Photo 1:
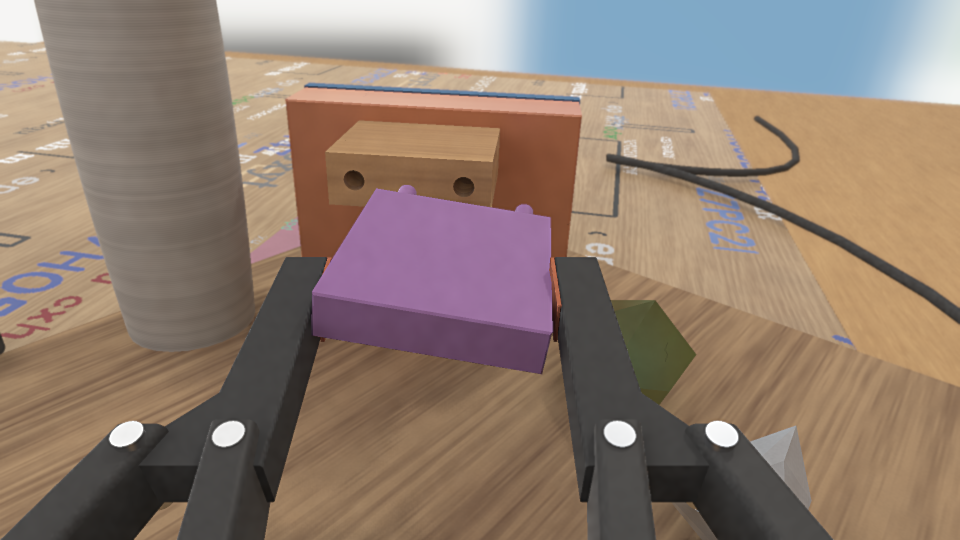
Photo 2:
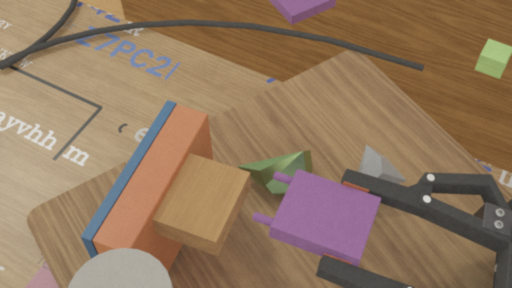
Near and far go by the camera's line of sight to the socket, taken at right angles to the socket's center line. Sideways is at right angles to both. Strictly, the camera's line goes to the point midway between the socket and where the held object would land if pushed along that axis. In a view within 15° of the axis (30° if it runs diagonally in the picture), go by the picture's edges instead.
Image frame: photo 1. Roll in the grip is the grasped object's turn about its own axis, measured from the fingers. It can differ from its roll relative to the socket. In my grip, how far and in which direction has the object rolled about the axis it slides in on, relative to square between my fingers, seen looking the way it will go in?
8.0° clockwise
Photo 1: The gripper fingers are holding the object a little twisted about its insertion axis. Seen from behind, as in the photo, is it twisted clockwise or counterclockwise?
Clockwise
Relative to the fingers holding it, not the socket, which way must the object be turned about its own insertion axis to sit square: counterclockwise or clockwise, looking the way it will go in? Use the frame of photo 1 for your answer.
Counterclockwise
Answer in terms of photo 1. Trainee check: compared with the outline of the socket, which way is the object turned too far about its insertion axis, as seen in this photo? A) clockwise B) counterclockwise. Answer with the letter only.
A
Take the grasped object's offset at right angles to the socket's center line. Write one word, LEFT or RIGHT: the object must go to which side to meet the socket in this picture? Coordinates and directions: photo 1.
LEFT
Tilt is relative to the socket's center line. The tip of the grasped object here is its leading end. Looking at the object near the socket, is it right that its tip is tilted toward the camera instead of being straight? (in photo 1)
Yes
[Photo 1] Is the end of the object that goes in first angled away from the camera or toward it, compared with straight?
toward
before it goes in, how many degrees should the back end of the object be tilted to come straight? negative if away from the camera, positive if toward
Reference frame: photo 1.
+2.5°
